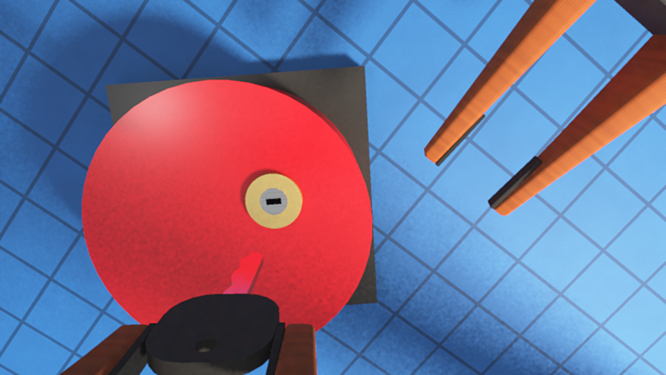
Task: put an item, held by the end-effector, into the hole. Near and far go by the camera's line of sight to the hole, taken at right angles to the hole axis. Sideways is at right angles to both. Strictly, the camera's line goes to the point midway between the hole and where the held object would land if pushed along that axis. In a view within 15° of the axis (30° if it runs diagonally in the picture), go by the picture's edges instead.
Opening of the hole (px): (273, 201)
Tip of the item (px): (254, 255)
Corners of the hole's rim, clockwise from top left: (265, 198), (281, 197), (281, 204), (266, 205)
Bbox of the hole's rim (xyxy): [265, 197, 281, 205]
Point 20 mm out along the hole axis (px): (266, 214)
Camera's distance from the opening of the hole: 17.8 cm
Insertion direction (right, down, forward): [-0.01, -0.22, 0.97]
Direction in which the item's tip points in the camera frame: [-0.01, -0.22, 0.97]
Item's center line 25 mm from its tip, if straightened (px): (234, 296)
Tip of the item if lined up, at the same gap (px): (246, 250)
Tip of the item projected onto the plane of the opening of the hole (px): (279, 205)
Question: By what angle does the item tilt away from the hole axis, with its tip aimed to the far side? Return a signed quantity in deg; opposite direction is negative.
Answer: 0
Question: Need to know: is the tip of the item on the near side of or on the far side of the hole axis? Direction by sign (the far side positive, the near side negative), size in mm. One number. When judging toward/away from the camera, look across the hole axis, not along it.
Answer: 0.5
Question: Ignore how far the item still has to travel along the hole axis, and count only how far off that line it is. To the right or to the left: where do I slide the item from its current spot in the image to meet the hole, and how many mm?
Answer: To the left, 3.0 mm
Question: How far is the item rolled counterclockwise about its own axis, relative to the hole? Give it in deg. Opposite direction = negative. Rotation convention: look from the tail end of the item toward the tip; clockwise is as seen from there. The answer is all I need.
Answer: -4
